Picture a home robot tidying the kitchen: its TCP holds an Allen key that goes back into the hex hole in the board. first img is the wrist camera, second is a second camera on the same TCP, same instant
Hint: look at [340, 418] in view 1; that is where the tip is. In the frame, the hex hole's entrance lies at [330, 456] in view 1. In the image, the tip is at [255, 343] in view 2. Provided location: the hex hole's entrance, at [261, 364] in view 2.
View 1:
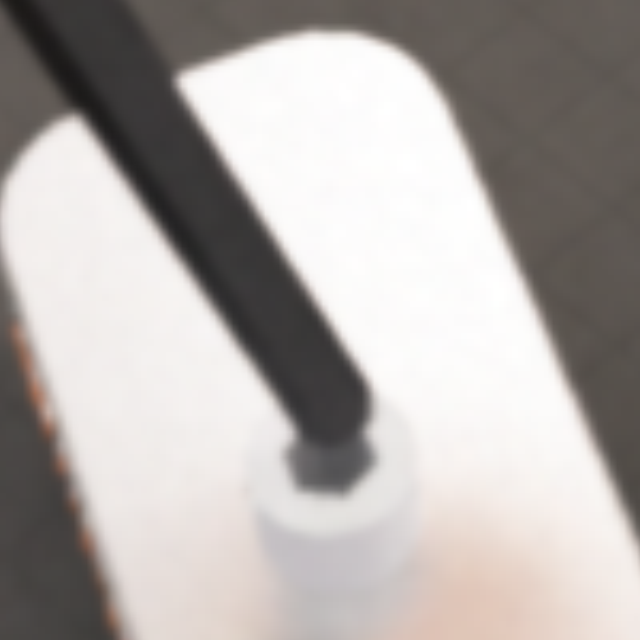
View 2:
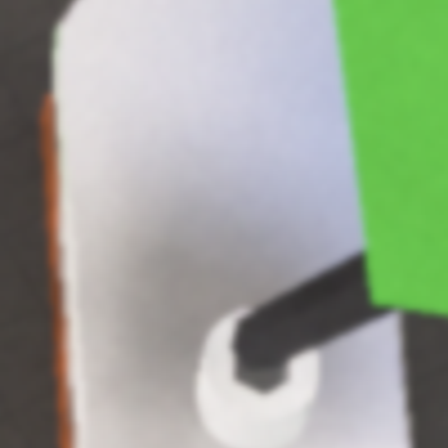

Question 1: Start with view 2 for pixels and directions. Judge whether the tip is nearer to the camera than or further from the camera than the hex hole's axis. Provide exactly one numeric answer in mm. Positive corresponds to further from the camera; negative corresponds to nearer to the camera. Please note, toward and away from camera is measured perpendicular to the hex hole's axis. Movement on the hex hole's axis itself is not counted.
0
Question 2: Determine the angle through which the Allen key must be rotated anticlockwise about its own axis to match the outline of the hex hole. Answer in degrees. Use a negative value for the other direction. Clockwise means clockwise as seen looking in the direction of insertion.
+15
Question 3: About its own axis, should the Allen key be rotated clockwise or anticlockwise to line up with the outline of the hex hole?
anticlockwise
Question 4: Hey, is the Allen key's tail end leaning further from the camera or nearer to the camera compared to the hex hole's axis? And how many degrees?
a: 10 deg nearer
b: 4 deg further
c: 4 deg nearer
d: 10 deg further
a
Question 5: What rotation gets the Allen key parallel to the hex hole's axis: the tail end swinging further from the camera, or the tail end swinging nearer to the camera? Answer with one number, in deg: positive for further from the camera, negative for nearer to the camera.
+10
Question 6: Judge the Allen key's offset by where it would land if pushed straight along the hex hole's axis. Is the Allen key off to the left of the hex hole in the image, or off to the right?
It's off to the left.
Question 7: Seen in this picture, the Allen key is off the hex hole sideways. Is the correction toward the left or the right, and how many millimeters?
Toward the right, 1 mm
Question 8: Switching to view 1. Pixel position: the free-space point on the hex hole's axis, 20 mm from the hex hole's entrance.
[300, 245]
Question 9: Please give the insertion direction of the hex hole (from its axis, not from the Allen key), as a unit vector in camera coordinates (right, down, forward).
[0.20, 0.37, 0.91]
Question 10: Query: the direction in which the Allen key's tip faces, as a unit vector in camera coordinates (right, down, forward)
[0.50, 0.47, 0.72]
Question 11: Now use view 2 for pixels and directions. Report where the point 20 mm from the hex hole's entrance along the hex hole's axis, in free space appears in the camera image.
[289, 241]
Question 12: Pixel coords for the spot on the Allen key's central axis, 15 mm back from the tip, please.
[331, 305]
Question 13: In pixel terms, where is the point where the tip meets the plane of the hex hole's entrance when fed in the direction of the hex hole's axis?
[251, 363]
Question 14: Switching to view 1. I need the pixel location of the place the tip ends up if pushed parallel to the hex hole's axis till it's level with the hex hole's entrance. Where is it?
[345, 452]
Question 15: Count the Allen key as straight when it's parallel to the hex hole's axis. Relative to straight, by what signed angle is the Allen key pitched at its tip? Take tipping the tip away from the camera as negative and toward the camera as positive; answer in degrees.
+11°
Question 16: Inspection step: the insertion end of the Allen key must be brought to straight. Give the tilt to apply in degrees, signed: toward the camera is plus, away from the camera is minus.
-11°
